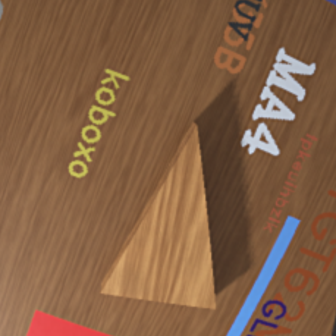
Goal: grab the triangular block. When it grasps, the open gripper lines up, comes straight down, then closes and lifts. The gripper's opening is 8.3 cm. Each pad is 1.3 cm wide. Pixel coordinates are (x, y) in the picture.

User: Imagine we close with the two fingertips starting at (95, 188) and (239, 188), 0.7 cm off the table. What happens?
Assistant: It's held firmly, and lifts cleanly.
